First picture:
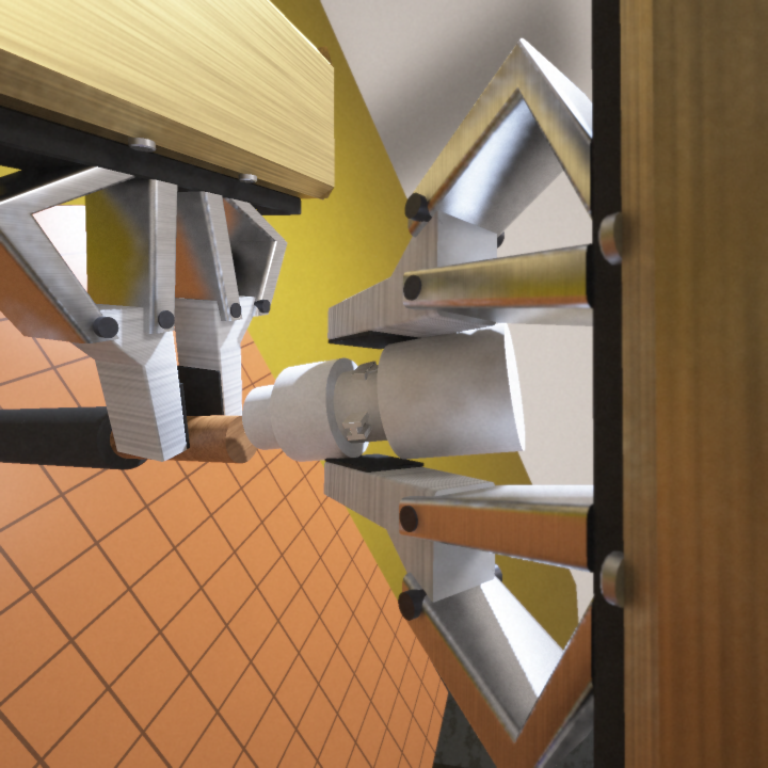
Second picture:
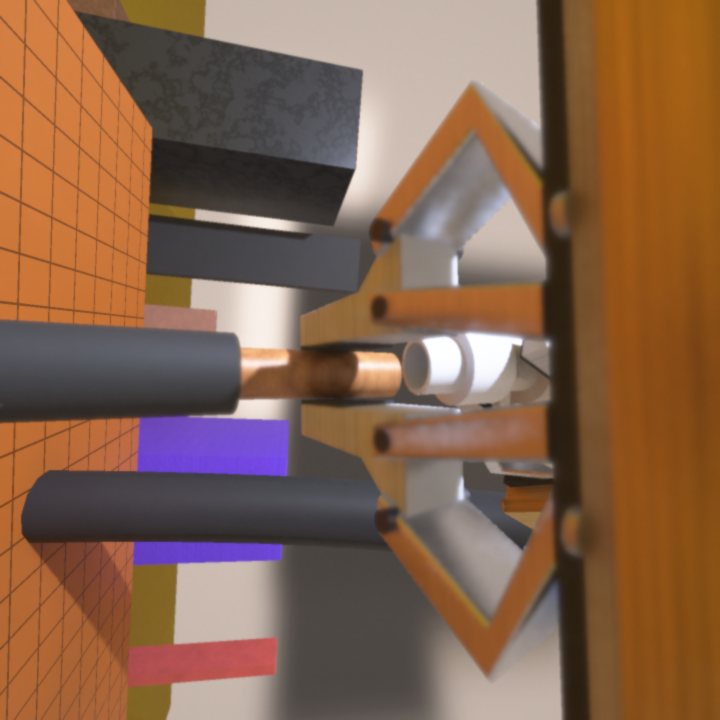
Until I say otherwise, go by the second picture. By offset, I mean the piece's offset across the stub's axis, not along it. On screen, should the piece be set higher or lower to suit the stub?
lower
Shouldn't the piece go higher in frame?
No
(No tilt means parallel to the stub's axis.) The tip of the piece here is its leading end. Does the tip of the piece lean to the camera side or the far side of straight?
It leans to the far side, by 5°.
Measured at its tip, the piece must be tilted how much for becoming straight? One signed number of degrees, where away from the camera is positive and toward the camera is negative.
-5°
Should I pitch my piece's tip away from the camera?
No.
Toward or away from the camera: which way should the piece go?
Away from the camera
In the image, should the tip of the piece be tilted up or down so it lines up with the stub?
up
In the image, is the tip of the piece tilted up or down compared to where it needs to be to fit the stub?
down
